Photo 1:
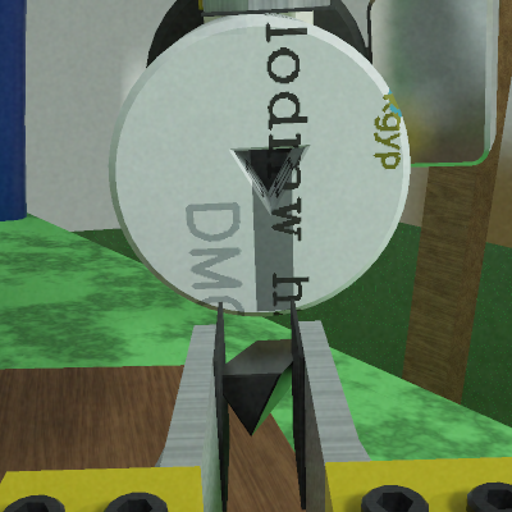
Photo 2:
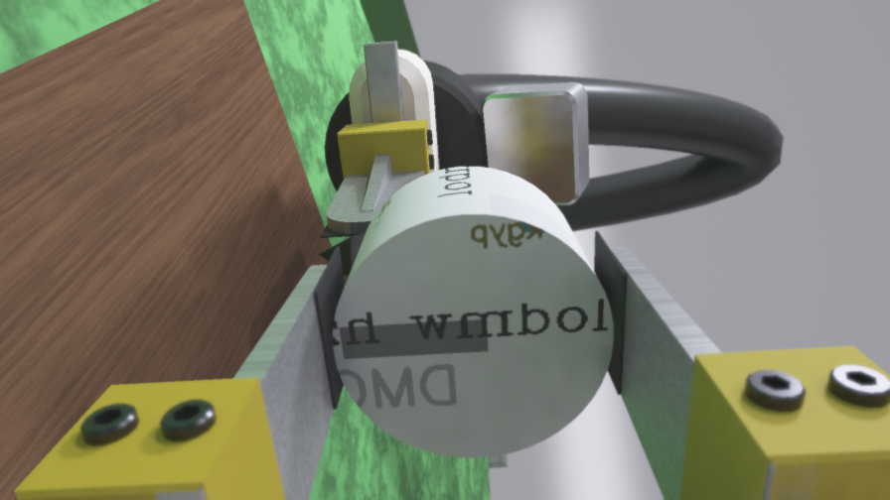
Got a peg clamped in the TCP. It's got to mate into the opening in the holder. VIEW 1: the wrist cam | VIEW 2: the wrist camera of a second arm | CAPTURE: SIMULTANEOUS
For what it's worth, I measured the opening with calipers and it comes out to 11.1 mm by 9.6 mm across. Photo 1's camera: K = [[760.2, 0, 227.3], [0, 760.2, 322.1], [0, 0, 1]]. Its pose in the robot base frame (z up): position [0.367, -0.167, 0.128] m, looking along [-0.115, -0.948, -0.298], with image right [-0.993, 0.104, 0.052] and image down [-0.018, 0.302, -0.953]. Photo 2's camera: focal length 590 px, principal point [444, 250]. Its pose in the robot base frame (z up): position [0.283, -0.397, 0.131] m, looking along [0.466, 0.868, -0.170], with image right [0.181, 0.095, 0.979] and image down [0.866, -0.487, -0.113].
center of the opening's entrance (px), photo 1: [270, 170]
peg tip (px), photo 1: [286, 355]
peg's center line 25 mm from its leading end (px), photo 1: [252, 389]
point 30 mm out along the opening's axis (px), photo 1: [279, 223]
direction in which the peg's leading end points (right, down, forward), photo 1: [0.26, -0.14, 0.96]
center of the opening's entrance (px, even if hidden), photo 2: [474, 262]
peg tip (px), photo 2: [339, 256]
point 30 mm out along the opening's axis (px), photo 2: [470, 218]
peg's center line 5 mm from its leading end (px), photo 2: [349, 253]
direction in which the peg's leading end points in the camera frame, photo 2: [-0.29, 0.15, -0.95]
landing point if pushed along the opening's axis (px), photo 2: [336, 263]
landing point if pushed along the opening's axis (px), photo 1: [285, 345]
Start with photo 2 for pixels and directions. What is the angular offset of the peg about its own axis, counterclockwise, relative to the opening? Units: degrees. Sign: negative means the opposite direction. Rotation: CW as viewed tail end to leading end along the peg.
5
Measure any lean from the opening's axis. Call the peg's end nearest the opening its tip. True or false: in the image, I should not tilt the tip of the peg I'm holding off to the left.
True
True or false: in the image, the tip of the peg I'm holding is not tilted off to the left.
False
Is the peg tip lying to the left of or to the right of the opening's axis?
left
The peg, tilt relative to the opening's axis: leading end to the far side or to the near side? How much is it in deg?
near side, 9°
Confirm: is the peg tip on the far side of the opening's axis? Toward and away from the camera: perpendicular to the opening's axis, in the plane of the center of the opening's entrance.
yes
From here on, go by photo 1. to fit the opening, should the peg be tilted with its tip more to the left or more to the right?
left
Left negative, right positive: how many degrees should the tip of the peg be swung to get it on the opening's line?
-12°
